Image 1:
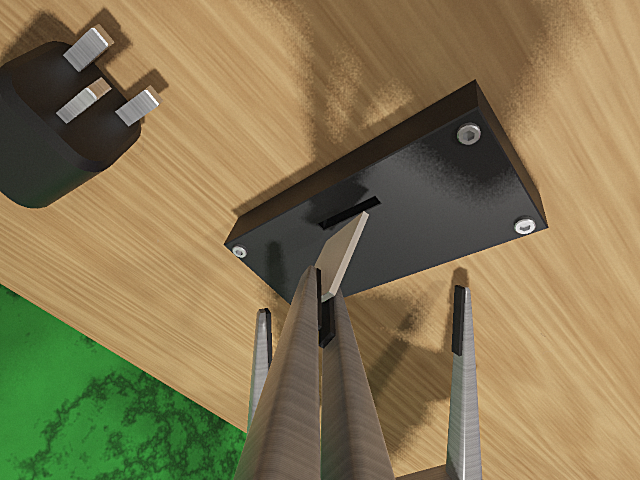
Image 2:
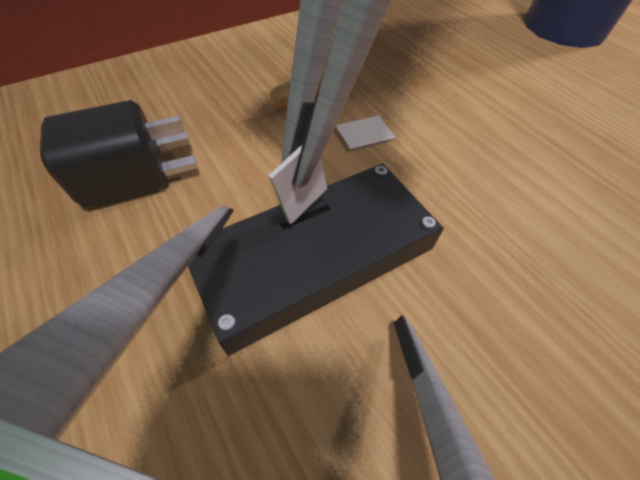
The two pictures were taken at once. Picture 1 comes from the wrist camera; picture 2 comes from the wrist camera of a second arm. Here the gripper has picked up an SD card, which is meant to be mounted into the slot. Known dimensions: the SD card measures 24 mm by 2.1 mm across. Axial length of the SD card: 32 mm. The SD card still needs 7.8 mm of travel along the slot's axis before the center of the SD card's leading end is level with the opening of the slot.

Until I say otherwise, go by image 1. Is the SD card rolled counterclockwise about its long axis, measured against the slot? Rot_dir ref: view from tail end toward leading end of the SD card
Yes
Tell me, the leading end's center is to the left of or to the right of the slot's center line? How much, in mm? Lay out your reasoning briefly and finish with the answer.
Leading end at (346, 228), slot at (347, 214)
Gap along the axis ≈ 7.8 mm
Pushed straight in, it lands at (350, 213)
Its miss has a component of 2.1 px right
Scale that way ≈ 2.85 px/mm
Offset = 2.1 / 2.85 = 0.7 mm
So: 0.7 mm right
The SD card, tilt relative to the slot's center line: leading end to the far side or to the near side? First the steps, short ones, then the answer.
If it were straight, the SD card would be seen about 43° from end-on
It's seen about 51° from end-on
Its tail end leans 51 - 43 = 8° to the far side, so its leading end points to the near side
So: Near side
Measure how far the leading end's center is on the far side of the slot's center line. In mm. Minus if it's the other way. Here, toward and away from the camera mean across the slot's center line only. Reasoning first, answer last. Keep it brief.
Image 1: leading end at (346, 228), slot at (347, 214)
Image 2: leading end at (307, 205), slot at (305, 216)
Let g be the gap along the axis, d the offset away from image 1's camera, and s the offset to the right in image 1
s ≈ 0.8 mm
In image 1 it looks 4.7 mm out along the axis: 0.65 g + 0.76 d = 4.7
In image 2 it looks 5.0 mm out along the axis: 0.62 g - 0.74 d - 0.28 s = 5.0
Solving: g = 7.8 mm, d = -0.5 mm
So: -0.5
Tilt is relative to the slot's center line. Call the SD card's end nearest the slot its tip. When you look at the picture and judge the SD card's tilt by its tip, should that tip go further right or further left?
The tip should go further left.
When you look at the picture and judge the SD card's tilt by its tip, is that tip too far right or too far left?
The tip is too far right.
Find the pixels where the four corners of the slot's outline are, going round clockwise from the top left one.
(317, 224), (374, 196), (380, 203), (323, 230)
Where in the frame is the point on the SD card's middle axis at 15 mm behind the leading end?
(331, 261)
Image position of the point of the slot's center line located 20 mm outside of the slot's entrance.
(337, 253)
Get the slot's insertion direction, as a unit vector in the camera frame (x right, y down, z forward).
[0.22, -0.67, 0.71]
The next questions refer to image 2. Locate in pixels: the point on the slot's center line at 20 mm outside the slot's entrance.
(305, 186)
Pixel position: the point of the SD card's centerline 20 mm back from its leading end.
(299, 176)
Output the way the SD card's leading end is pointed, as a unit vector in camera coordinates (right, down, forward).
[0.14, 0.48, 0.87]
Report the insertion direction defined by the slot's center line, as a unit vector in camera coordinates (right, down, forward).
[-0.03, 0.56, 0.83]
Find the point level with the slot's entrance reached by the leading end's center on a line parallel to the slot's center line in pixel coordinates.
(307, 215)
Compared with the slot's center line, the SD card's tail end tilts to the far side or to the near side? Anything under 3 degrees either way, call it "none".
Near side
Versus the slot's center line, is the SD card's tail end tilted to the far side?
No
